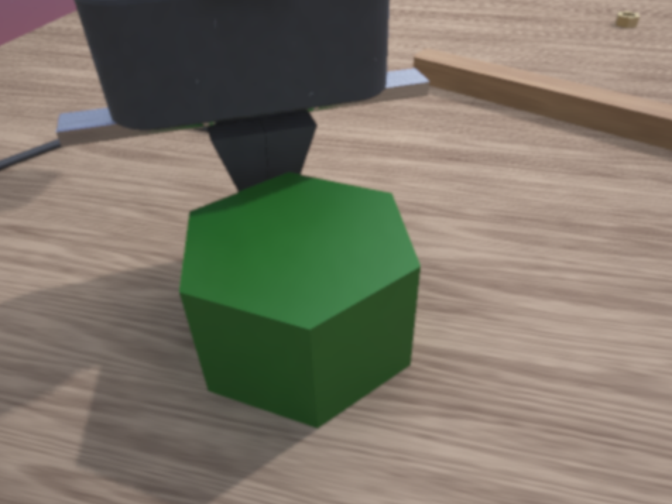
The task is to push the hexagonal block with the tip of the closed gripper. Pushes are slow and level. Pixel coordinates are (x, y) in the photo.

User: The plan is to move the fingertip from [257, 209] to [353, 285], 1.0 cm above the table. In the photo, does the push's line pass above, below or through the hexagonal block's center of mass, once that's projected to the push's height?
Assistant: Above it

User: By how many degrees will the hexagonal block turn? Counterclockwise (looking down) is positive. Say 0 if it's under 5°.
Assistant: -34
